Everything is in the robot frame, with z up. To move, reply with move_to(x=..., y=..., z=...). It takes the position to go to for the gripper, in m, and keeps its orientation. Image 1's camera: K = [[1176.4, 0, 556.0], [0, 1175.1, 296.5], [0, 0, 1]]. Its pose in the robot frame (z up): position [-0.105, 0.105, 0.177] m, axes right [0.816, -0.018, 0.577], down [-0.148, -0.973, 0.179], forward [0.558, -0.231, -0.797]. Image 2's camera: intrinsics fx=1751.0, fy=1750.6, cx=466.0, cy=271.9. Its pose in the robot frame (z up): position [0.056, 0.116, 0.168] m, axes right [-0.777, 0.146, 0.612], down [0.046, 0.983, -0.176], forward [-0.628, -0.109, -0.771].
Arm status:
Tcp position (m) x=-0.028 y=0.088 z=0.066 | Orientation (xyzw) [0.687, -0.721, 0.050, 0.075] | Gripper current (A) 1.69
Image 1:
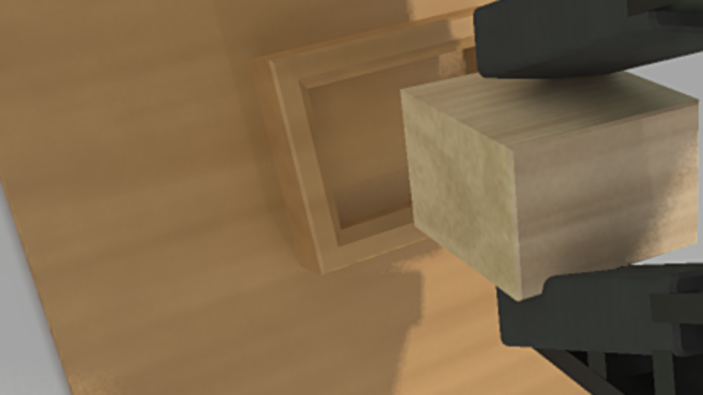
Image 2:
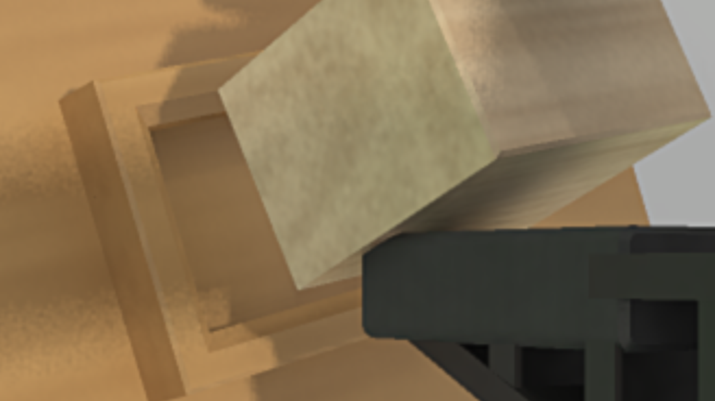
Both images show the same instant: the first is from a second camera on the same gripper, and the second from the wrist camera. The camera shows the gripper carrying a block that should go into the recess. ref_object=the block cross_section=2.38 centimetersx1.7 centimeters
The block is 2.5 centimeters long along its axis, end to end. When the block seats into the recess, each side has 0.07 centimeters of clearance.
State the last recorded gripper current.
1.69 A
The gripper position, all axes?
x=-0.028 y=0.088 z=0.066
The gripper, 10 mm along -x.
move_to(x=-0.038, y=0.088, z=0.066)
